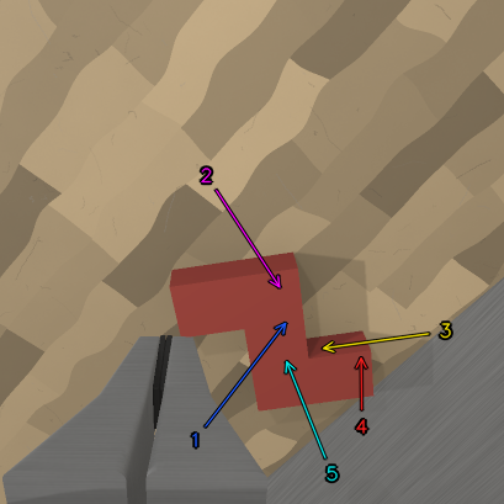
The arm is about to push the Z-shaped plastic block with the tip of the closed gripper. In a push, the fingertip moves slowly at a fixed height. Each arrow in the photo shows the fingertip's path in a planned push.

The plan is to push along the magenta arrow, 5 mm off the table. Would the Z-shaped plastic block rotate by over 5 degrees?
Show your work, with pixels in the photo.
The push goes from (216, 190) to (279, 286).
In the photo, it goes mostly down.
The center of mass is at (275, 334). Projected to the push's height, it's at (274, 330).
The push's line passes right of the center of mass.
Pushing down, right of the center of mass, turns it clockwise.
Answer: Yes
